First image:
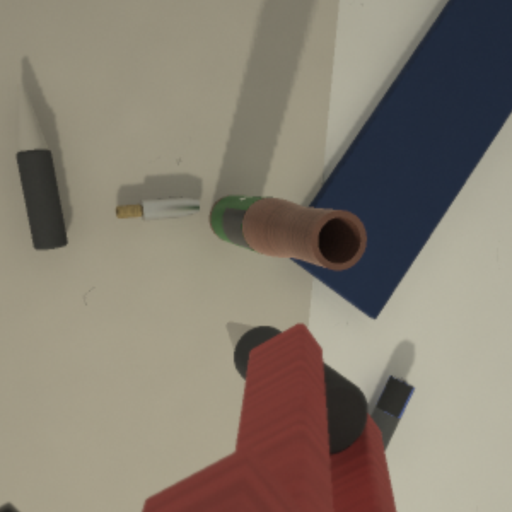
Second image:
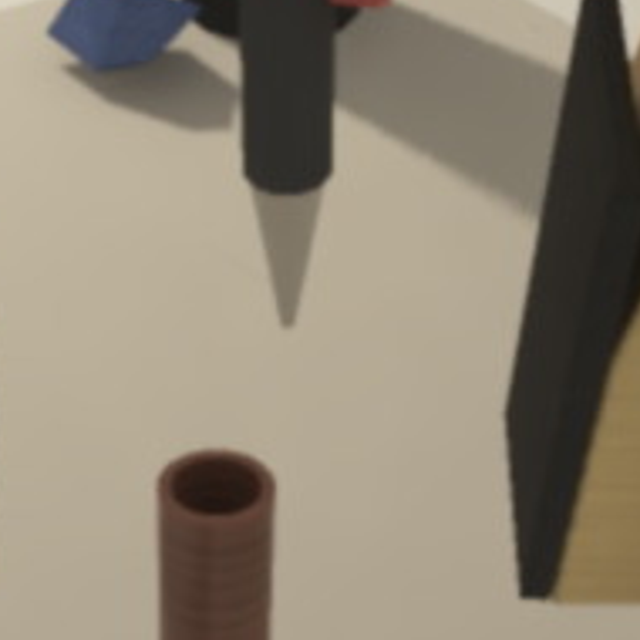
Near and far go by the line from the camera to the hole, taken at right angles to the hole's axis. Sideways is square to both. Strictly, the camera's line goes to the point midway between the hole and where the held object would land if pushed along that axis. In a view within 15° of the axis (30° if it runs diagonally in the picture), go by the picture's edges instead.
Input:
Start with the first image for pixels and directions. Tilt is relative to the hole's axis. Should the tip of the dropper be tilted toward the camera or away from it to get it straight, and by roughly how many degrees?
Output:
Away from the camera, 2°

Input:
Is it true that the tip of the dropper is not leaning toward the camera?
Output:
No

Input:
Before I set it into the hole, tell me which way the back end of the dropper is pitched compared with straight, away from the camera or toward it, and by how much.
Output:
Away from the camera by 2°

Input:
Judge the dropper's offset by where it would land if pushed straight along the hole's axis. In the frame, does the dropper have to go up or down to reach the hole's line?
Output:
It has to go up in the frame.

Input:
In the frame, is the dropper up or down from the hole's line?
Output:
It's down from the line in the frame.

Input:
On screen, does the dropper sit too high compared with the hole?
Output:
No

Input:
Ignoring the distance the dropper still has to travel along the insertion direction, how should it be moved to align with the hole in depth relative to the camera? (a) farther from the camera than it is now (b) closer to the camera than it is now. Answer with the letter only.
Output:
a

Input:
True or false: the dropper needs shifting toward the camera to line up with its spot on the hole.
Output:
False
